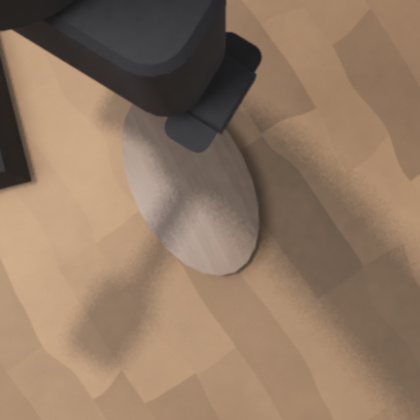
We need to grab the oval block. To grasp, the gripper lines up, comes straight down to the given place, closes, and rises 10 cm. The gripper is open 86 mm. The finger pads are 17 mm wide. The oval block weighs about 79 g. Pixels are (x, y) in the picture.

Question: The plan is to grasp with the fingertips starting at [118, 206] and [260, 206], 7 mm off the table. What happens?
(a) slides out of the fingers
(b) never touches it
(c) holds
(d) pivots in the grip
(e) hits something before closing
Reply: c
